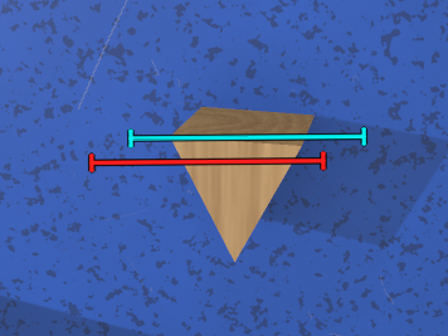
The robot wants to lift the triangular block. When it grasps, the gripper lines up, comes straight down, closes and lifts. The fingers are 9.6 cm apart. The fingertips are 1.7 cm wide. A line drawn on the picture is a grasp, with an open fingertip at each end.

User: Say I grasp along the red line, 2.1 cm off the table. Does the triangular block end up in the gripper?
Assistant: Yes
